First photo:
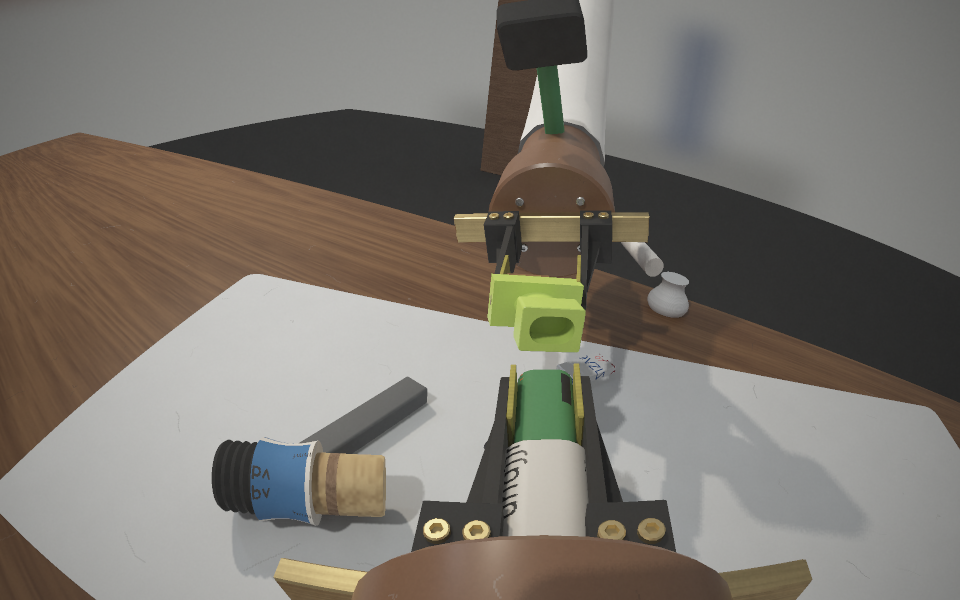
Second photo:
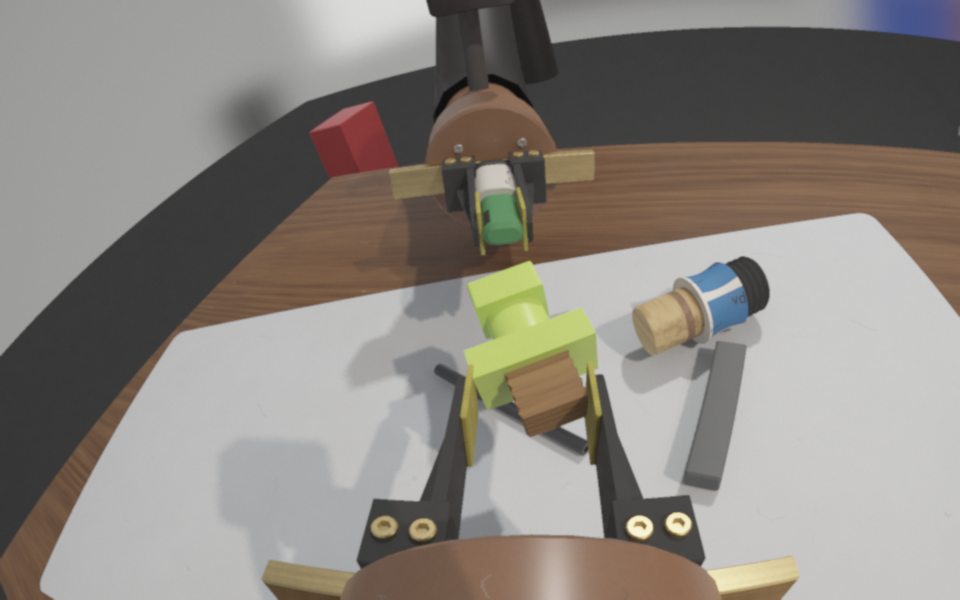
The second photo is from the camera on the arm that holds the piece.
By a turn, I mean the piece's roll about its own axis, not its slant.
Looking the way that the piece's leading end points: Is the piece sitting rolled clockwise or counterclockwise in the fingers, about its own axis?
counterclockwise
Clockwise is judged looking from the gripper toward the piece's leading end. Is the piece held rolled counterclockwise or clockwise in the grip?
counterclockwise
